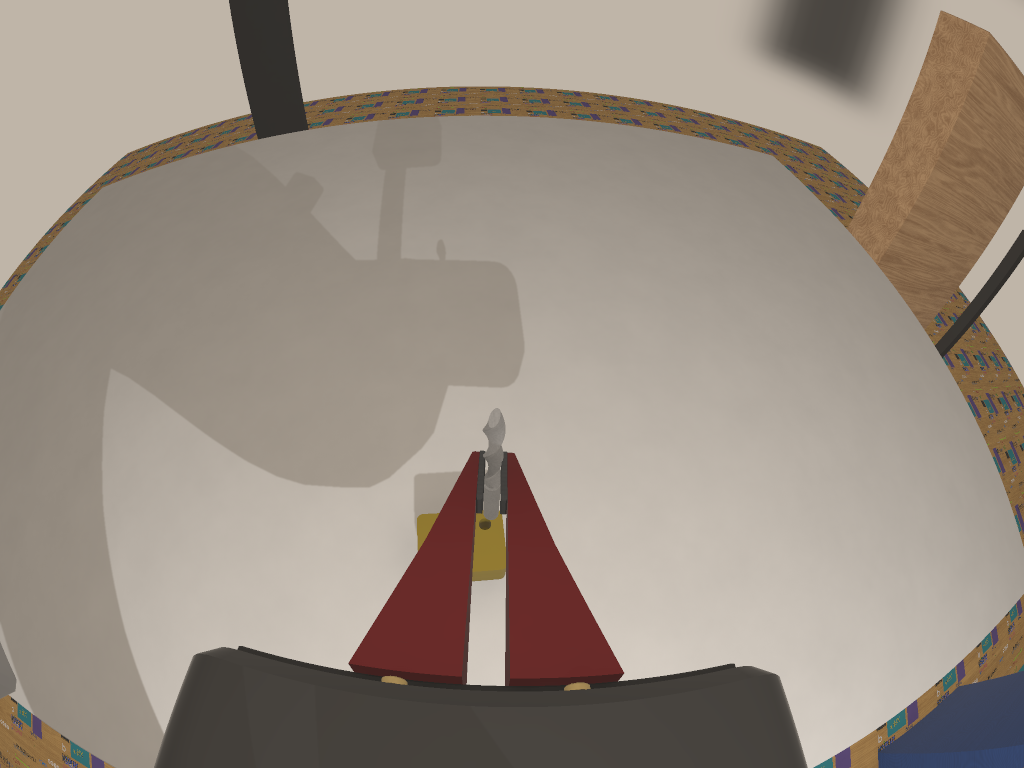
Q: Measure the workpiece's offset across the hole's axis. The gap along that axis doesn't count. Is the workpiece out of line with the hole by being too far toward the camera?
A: Yes
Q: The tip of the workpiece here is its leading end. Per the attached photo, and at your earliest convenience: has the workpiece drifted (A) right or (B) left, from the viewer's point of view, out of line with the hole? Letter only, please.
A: A
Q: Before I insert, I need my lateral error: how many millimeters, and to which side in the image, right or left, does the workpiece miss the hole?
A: 3 mm, right
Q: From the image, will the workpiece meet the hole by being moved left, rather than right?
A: Yes
